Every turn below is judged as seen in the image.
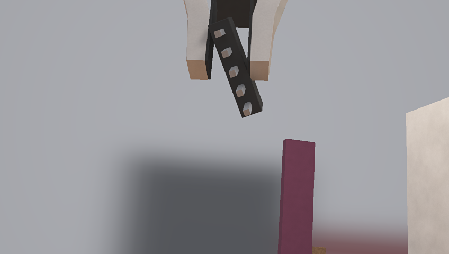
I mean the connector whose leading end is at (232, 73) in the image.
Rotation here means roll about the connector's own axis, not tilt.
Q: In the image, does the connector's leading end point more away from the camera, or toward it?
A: Toward

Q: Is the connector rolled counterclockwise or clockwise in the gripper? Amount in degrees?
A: Counterclockwise, 21°
